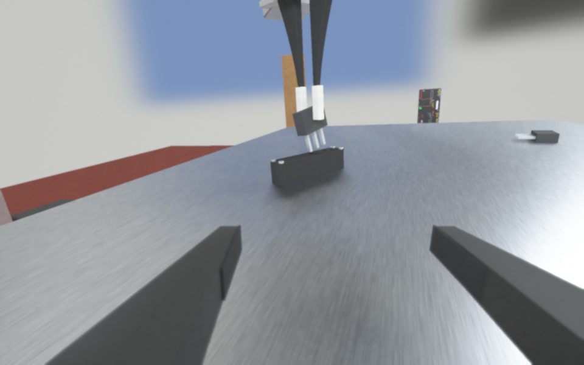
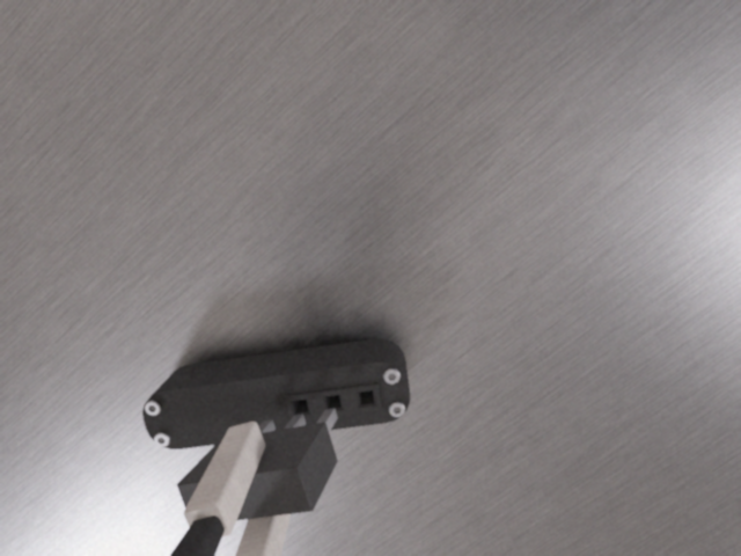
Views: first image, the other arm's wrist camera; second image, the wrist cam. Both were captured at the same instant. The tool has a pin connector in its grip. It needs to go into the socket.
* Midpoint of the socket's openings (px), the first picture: x=323, y=150
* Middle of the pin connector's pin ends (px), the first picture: x=317, y=147
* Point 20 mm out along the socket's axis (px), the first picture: x=323, y=132
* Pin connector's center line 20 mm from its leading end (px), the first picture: x=313, y=130
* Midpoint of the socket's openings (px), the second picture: x=333, y=403
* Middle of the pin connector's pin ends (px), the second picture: x=299, y=419
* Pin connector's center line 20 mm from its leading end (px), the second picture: x=277, y=450
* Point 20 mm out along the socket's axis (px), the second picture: x=327, y=433
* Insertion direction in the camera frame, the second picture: [0.02, -0.24, 0.97]
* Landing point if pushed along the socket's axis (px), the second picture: x=302, y=412
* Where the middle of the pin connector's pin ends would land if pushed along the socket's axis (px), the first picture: x=317, y=152

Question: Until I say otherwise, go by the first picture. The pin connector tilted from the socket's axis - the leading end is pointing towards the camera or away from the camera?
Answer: Away

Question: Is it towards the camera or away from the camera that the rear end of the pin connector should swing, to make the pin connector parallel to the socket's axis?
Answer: Away

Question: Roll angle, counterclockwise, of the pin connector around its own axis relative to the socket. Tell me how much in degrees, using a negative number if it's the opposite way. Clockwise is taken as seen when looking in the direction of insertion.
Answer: 8

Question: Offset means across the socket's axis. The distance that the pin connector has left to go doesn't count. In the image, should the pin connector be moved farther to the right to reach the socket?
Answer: Yes

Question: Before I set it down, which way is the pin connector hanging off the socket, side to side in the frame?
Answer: Left

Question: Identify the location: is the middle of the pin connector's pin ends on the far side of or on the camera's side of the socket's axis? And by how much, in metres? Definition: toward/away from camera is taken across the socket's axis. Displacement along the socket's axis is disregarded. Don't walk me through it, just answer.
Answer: 0.0095 m to the camera's side

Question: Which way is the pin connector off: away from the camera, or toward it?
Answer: toward

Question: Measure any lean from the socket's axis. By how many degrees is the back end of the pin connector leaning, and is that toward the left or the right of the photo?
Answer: 11°, toward the left.

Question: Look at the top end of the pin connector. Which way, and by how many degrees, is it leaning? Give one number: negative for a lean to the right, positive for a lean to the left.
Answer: +11°
